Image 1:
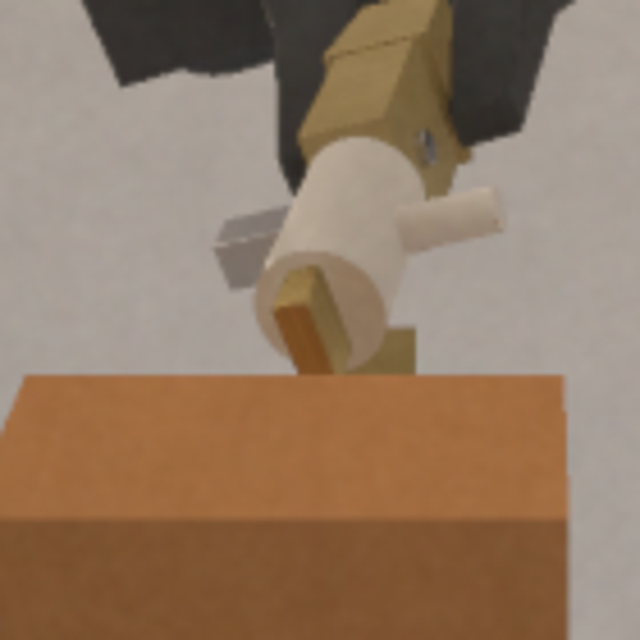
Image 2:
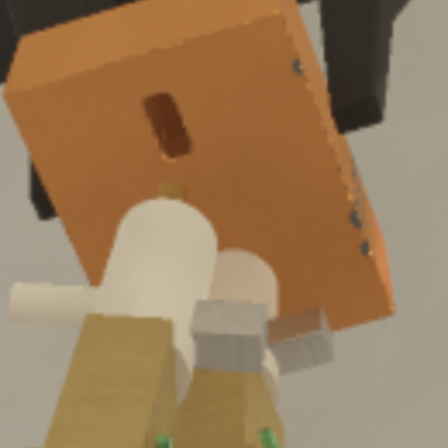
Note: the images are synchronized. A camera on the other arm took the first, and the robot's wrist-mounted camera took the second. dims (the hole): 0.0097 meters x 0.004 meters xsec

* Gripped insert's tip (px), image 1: [305, 348]
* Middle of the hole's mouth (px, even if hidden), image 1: [306, 502]
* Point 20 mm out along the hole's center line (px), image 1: [331, 348]
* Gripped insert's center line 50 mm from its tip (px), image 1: [406, 86]
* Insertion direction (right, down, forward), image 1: [0.00, 0.39, -0.92]
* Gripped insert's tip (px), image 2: [175, 213]
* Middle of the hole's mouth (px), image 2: [168, 126]
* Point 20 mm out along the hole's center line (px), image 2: [158, 217]
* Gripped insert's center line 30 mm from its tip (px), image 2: [126, 400]
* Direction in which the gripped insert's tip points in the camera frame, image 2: [0.11, -0.41, 0.91]
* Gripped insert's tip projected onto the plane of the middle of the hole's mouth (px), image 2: [183, 123]
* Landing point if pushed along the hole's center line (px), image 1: [277, 503]

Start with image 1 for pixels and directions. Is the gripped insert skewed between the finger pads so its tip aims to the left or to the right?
Left

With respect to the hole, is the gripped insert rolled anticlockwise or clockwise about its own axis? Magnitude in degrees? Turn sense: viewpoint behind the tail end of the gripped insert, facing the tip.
Clockwise, 18°

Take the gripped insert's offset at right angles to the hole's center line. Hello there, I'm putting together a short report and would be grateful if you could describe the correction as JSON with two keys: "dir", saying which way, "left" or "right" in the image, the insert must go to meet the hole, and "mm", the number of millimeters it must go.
{"dir": "right", "mm": 2.1}

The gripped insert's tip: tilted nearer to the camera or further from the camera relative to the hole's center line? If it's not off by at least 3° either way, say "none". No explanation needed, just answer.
none

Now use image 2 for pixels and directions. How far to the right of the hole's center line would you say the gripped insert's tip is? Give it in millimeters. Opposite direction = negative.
2.0

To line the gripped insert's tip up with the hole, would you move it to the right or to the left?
Left

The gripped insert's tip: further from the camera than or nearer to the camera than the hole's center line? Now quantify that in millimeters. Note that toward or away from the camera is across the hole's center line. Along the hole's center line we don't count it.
Nearer, 0.8 mm
